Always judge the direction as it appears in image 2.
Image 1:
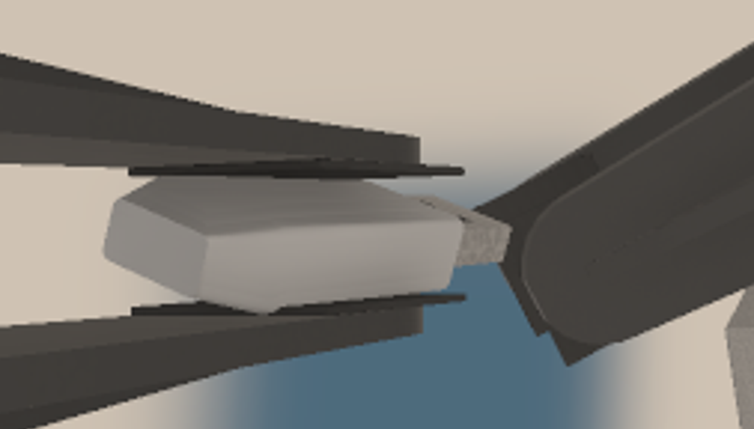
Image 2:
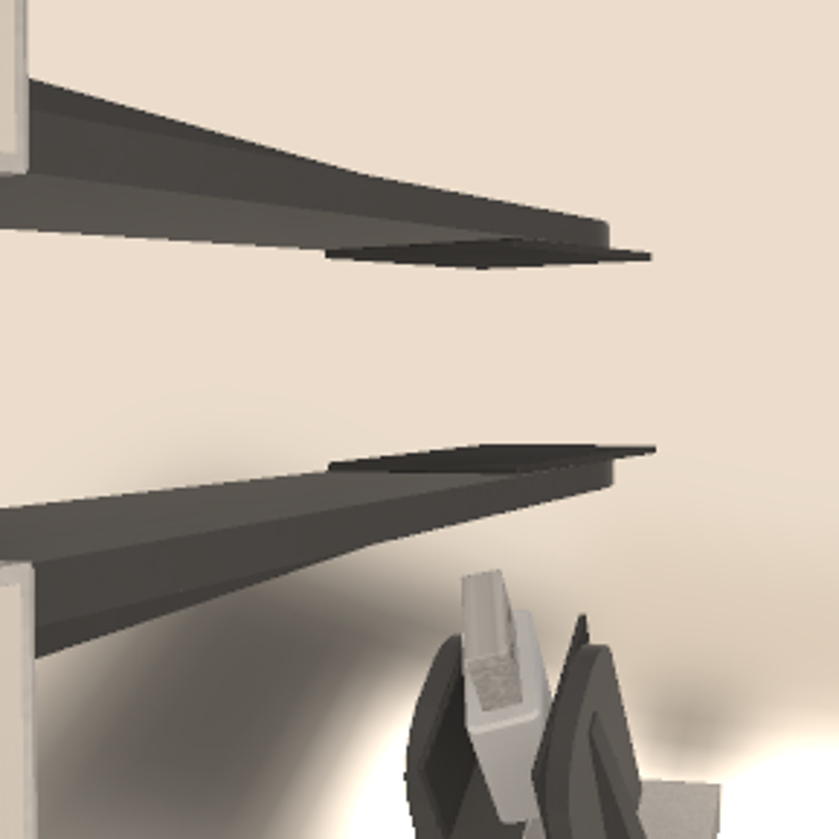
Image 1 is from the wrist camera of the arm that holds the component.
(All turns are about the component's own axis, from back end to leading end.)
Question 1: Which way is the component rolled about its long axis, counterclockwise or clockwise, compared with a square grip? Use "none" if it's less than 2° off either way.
Counterclockwise

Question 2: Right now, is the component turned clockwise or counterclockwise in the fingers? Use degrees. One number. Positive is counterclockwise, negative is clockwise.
20
